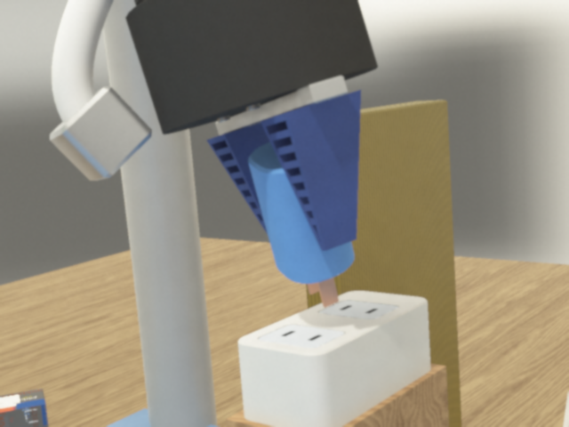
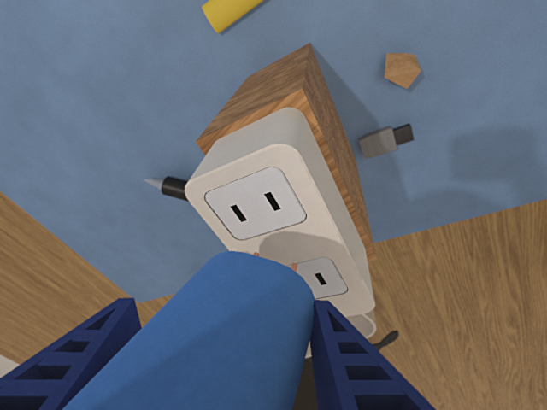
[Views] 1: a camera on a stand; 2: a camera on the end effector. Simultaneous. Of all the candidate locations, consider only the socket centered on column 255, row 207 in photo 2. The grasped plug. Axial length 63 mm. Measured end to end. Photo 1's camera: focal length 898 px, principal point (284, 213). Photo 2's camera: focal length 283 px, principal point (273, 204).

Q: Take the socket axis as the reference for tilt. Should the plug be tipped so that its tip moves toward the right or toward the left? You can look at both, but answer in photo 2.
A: Its tip should move toward the left.

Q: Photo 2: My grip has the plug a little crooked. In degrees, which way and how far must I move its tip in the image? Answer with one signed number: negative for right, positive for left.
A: 13°

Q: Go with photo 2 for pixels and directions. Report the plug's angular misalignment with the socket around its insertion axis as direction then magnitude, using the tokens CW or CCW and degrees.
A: CW 31

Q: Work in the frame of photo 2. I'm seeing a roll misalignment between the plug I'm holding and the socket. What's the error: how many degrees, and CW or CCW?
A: 31° CW

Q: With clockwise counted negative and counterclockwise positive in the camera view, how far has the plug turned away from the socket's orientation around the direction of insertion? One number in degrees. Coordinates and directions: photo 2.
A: -31°

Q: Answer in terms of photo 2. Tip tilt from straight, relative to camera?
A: 13° away from the camera.

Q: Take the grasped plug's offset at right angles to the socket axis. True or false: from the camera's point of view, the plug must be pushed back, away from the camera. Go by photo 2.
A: False

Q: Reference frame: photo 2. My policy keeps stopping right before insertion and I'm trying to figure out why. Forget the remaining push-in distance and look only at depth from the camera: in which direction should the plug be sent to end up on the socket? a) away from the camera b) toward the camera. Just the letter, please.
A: b

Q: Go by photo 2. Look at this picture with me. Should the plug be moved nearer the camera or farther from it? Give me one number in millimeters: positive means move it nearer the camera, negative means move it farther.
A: +13 mm

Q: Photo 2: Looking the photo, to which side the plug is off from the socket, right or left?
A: Right
